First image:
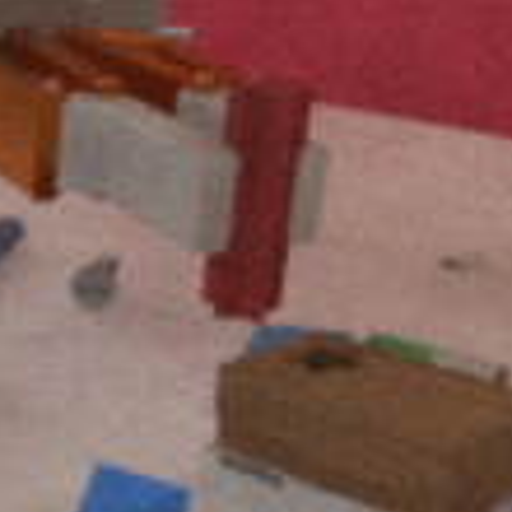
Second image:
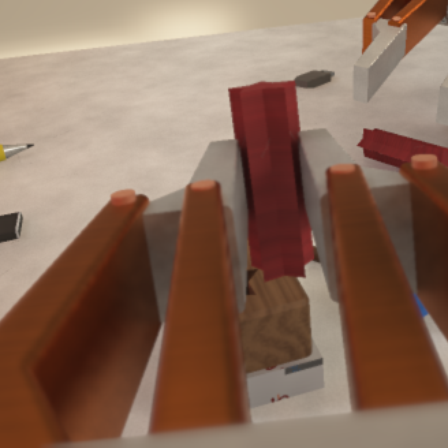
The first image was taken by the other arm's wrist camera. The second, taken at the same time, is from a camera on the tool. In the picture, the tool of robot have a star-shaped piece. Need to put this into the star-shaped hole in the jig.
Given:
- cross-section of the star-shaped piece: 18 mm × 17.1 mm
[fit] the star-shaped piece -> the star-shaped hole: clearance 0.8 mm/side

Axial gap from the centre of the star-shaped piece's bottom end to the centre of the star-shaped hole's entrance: 11.8 mm
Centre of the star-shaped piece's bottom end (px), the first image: [239, 309]
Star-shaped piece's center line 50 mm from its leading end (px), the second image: [262, 91]

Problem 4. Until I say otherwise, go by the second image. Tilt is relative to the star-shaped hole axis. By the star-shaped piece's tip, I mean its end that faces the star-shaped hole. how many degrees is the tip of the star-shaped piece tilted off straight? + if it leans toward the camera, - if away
+9°
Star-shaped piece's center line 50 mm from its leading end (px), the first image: [271, 91]

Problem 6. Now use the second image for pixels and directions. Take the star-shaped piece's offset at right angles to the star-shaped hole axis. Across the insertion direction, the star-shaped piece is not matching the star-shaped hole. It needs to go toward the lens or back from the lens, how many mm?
Back from the lens, 11.8 mm.
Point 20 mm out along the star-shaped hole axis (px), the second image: [222, 225]
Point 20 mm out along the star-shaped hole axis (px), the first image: [331, 274]

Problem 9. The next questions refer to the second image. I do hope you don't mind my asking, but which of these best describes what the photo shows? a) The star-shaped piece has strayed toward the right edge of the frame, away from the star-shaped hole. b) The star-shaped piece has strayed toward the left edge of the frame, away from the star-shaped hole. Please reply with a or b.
a
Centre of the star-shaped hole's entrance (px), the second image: [228, 282]

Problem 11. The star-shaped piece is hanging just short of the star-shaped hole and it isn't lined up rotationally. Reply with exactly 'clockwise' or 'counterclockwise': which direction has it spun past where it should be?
clockwise

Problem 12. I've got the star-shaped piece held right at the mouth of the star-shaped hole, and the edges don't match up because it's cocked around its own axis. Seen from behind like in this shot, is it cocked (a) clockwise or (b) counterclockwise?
a
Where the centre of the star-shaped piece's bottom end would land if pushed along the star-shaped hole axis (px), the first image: [238, 358]
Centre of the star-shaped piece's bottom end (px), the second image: [283, 267]
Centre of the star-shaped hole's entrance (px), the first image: [328, 359]
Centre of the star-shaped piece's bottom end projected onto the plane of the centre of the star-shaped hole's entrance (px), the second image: [286, 301]

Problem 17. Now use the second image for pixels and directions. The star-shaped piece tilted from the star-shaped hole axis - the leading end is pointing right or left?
Right

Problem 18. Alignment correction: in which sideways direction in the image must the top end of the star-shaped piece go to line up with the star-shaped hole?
Right
